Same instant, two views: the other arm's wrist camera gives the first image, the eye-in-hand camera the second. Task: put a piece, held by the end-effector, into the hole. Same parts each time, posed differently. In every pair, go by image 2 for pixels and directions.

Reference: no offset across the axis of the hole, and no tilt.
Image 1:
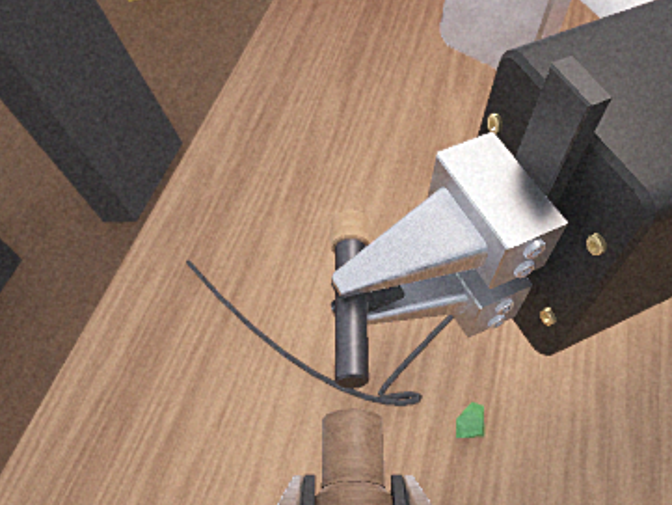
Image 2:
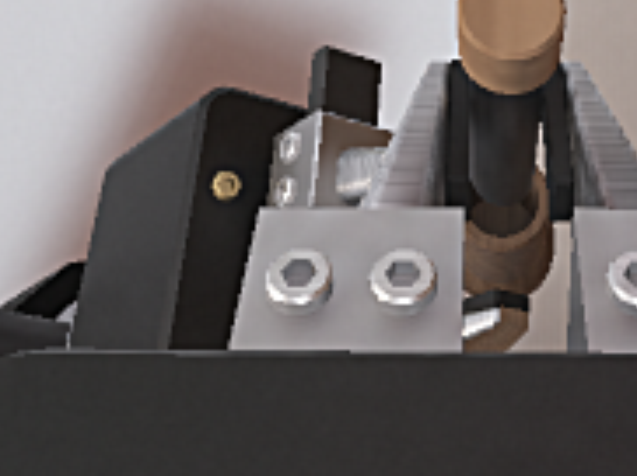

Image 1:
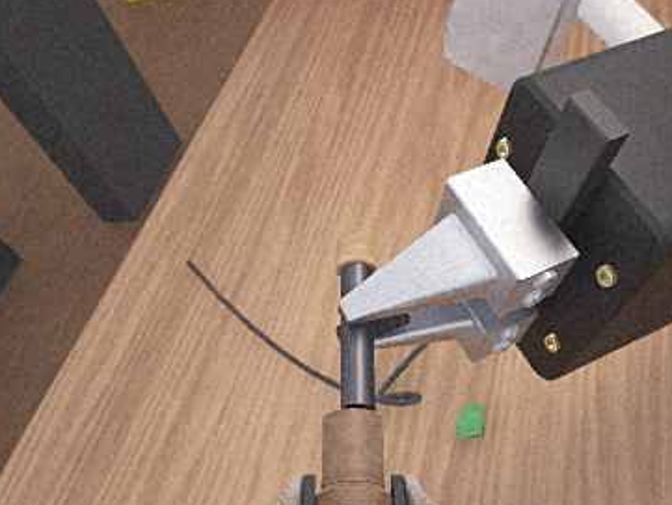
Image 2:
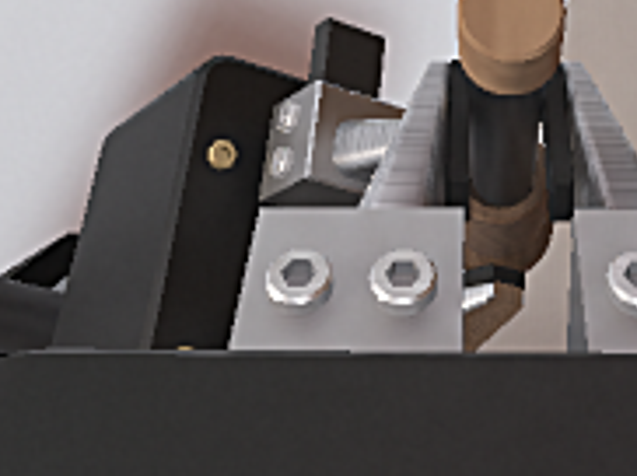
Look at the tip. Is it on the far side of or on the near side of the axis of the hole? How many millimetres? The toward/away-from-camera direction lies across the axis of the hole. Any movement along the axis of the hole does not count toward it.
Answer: near side, 1 mm

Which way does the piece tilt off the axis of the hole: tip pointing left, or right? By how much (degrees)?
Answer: 0°

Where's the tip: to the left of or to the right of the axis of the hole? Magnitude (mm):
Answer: right, 1 mm
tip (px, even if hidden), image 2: (502, 175)
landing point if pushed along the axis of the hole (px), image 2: (502, 179)

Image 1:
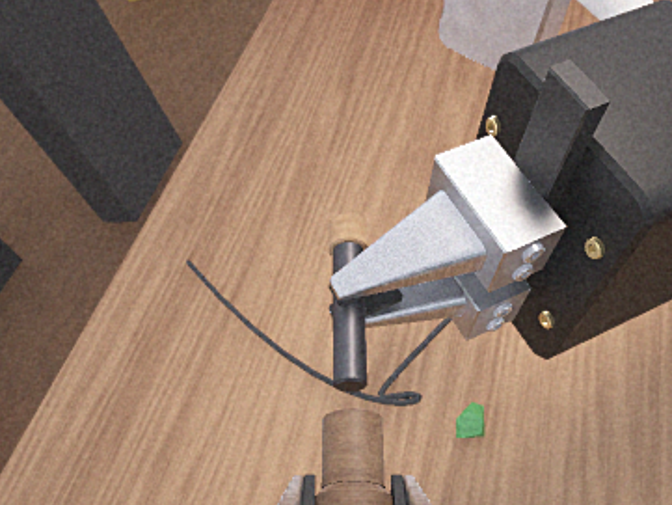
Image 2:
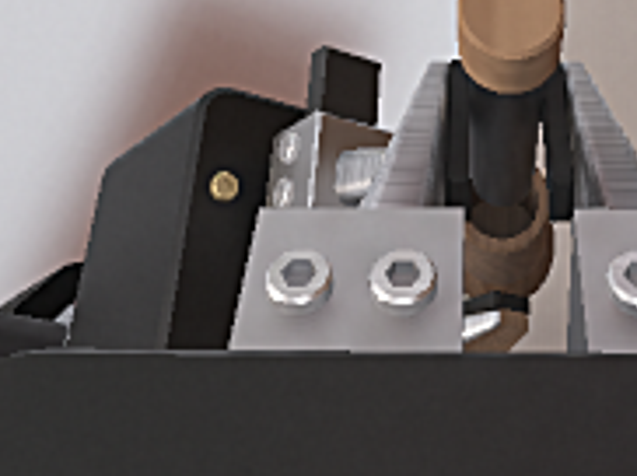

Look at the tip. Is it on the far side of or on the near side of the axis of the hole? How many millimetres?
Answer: 0 mm

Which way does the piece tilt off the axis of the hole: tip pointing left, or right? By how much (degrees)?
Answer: 0°

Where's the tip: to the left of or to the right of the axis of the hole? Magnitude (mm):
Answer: 0 mm
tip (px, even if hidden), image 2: (502, 176)
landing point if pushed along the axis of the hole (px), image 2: (501, 196)

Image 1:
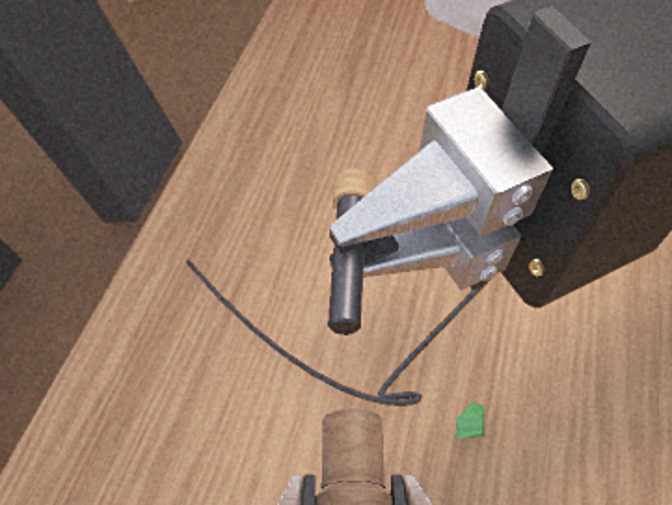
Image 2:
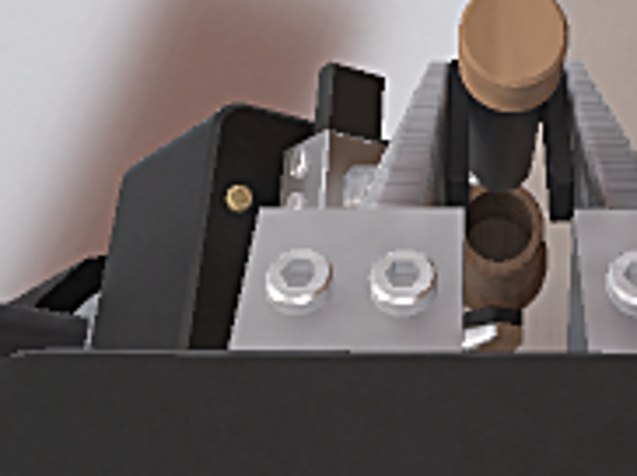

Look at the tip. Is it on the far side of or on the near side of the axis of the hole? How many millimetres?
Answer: far side, 2 mm

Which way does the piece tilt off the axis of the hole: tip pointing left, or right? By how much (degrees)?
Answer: left, 1°

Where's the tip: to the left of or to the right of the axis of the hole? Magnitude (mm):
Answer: 0 mm
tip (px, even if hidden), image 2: (500, 161)
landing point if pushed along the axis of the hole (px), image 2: (497, 212)

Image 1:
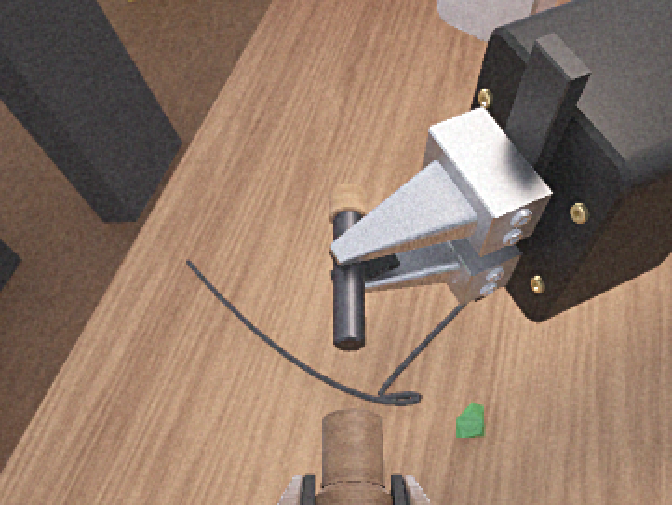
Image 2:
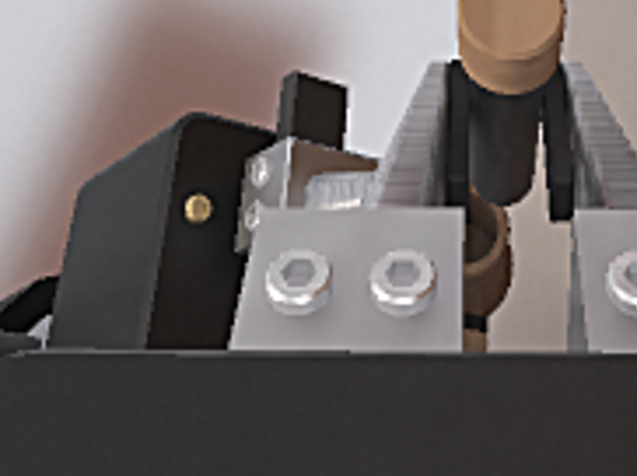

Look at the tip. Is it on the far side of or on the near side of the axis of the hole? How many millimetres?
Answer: far side, 1 mm

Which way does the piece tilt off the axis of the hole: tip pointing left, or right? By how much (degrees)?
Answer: right, 2°

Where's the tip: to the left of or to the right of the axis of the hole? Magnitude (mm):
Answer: right, 5 mm
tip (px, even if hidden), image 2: (502, 176)
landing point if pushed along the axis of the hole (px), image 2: (495, 225)
